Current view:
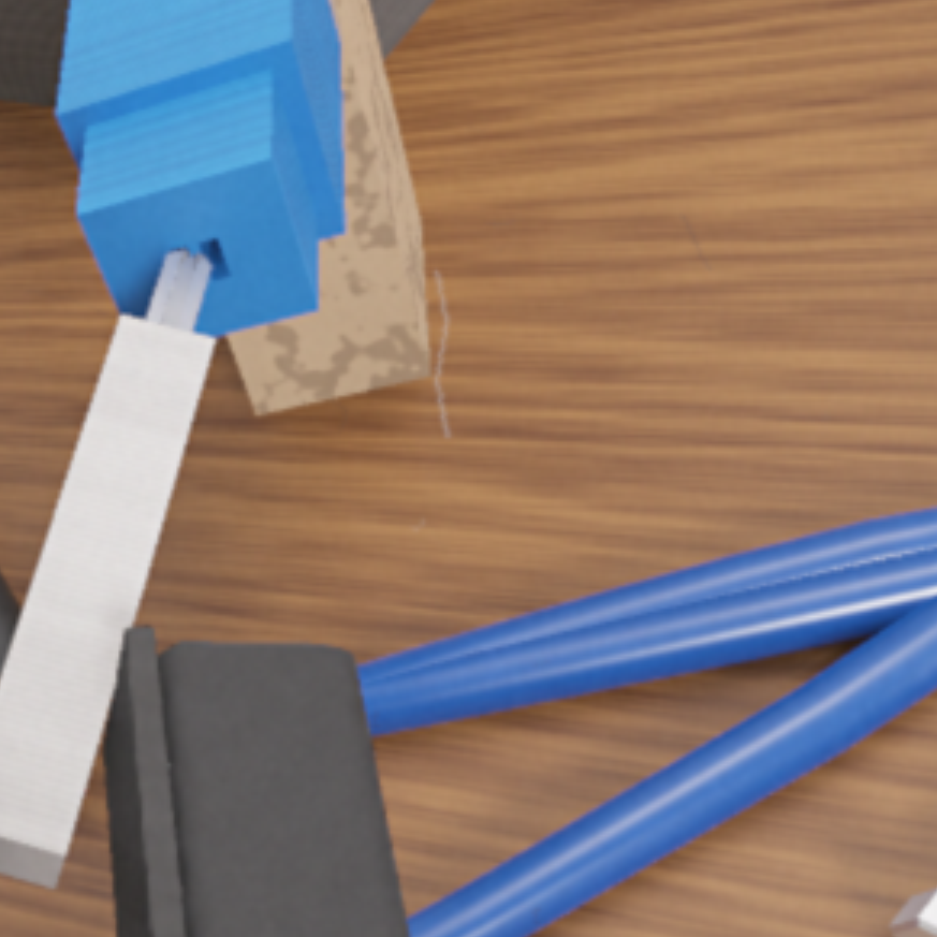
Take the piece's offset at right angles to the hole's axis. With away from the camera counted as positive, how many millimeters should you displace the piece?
1 mm

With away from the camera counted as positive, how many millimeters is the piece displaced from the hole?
-1 mm

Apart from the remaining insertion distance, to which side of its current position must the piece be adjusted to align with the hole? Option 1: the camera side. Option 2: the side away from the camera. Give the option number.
2

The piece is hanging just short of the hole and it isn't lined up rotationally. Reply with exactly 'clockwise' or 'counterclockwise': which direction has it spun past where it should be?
clockwise

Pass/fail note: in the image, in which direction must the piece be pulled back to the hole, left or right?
Right

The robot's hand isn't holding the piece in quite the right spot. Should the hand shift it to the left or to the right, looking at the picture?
It should shift it to the right.

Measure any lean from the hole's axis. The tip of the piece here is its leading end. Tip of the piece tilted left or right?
Right

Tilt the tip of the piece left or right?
Left

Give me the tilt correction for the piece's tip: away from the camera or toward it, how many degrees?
Away from the camera, 3.0°

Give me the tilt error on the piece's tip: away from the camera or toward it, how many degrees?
Toward the camera, 3.0°

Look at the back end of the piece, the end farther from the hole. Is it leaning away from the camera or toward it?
Away
